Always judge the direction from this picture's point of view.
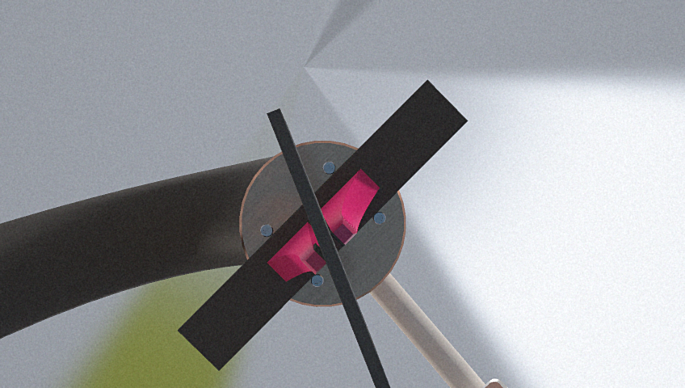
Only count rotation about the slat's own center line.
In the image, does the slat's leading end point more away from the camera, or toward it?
toward

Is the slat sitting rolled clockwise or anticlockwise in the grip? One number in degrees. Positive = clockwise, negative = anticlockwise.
+23

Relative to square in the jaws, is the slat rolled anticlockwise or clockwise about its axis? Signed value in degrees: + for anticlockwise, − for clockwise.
-23
